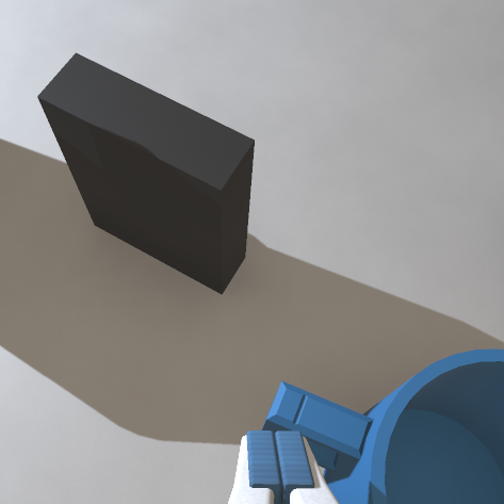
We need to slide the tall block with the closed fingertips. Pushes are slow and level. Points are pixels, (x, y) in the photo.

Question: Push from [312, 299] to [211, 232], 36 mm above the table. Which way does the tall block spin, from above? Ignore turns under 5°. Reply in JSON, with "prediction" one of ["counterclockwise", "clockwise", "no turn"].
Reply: {"prediction": "no turn"}
